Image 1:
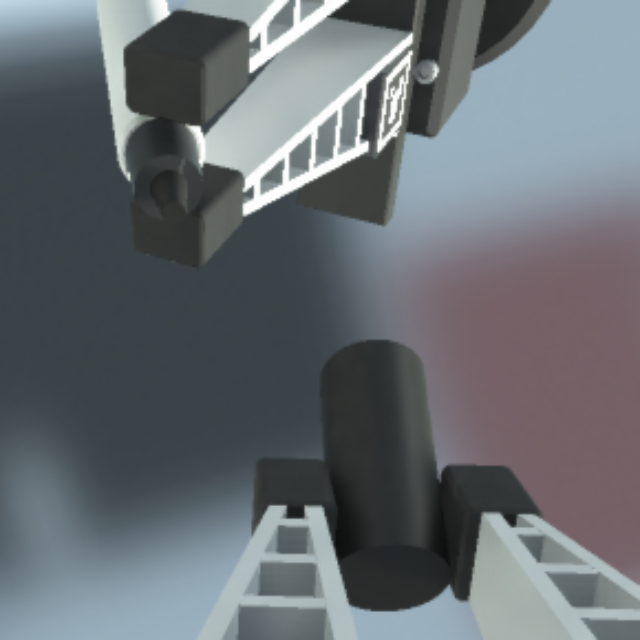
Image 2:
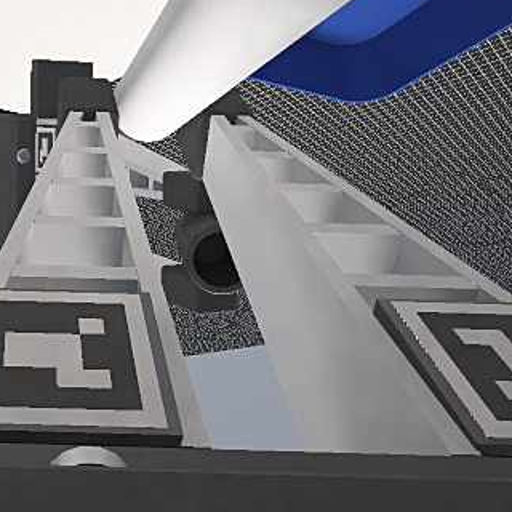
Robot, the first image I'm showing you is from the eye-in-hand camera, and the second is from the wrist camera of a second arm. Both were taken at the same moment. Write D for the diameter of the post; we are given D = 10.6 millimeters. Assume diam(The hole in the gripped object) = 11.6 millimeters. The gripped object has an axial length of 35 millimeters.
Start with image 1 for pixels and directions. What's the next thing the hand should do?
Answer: Swing the gripped object's back end 11° to the right and 4° nearer to the camera, pivoting on its leading end. Shift the gripped object 19 mm to the left and 28 mm nearer to the camera. Then guide it straight on.
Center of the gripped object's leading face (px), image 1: (371, 376)
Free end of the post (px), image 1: (173, 213)
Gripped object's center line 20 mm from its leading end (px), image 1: (381, 486)
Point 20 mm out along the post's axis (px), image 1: (191, 297)
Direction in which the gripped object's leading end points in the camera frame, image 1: [0.03, -0.80, 0.59]
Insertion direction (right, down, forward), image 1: [-0.13, -0.72, 0.69]
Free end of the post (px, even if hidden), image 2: (132, 122)
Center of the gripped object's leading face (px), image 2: (221, 259)
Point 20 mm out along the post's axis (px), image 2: (119, 136)
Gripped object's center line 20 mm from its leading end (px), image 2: (209, 244)
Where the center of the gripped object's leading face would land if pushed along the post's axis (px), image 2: (237, 261)
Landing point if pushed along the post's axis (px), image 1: (353, 328)
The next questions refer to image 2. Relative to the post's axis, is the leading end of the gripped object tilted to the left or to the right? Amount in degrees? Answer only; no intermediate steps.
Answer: Left, 8°
